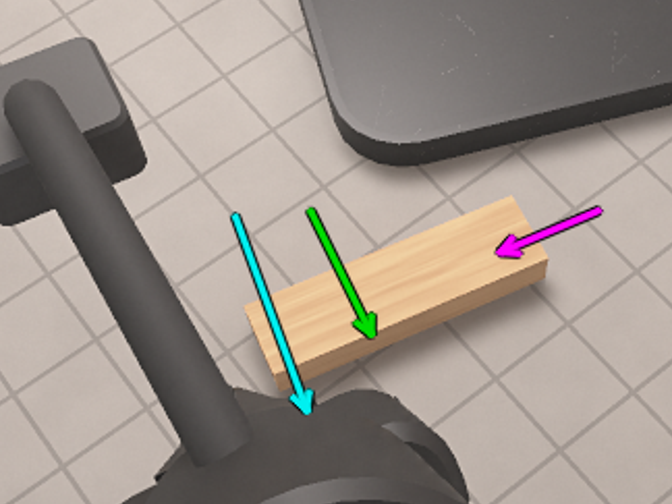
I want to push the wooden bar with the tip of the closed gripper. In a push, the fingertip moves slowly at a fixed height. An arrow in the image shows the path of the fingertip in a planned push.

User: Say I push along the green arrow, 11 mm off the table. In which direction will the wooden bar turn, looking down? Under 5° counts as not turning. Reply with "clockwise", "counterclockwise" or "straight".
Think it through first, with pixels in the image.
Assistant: The push goes from [310, 210] to [371, 334].
In the image, it goes mostly down.
The center of mass is at [397, 291].
The push's line passes left of the center of mass.
Pushing down, left of the center of mass, turns it counterclockwise.
Answer: counterclockwise
